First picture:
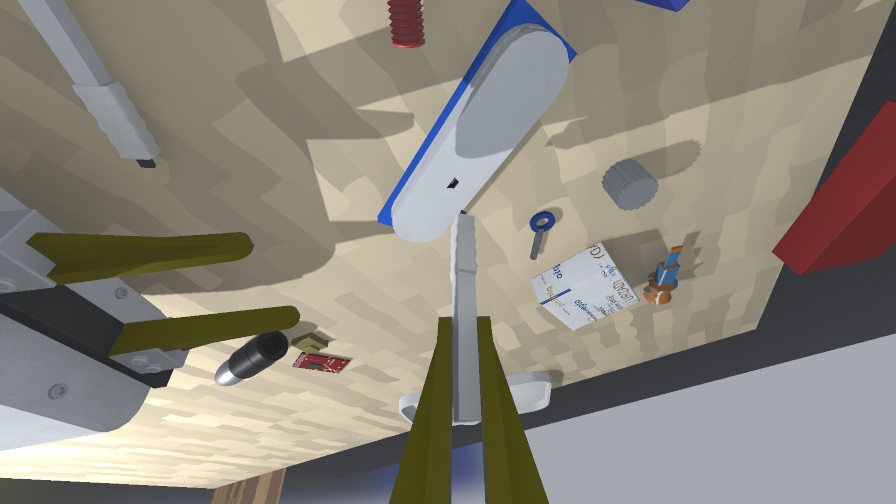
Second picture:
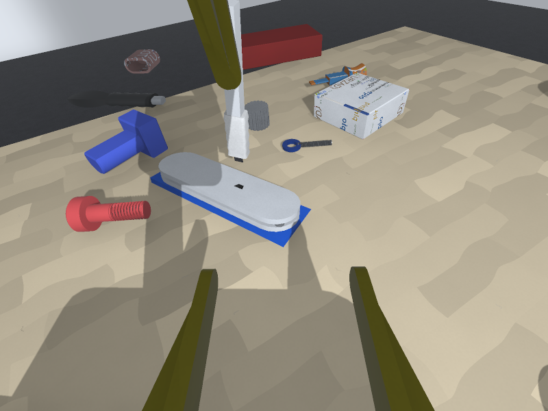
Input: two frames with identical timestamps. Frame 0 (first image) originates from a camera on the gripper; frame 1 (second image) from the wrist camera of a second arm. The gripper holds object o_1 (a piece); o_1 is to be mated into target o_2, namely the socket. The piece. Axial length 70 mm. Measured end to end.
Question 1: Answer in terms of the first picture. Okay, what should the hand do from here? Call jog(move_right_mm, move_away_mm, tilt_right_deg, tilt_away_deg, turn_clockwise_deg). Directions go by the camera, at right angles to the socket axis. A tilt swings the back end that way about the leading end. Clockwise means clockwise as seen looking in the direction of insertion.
jog(0.7, -1.1, 13, 2, 19)
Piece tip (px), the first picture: [462, 214]
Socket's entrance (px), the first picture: [453, 183]
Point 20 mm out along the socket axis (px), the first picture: [465, 217]
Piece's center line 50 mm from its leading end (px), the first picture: [464, 342]
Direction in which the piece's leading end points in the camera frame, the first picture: [0.00, -0.79, 0.62]
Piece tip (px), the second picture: [239, 160]
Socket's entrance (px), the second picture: [239, 186]
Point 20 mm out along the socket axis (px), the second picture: [236, 154]
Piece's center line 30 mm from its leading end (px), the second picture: [235, 109]
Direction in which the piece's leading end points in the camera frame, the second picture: [-0.04, 0.60, 0.80]
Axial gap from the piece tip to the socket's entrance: 16.9 mm
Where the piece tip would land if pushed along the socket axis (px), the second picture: [241, 186]
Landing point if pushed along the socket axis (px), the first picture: [452, 186]
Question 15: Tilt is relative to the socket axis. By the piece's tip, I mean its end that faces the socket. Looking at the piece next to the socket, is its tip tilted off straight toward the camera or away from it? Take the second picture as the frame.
Its tip is tilted off away from the camera.
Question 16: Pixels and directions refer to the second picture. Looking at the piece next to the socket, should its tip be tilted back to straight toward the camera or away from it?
Its tip should be tilted back toward the camera.
